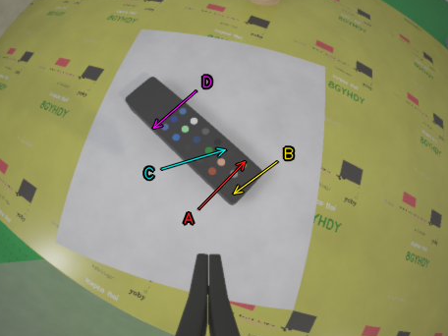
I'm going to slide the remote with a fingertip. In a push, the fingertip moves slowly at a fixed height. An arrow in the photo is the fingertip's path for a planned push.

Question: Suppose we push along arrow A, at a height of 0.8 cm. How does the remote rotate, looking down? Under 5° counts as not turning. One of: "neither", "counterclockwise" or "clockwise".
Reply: counterclockwise
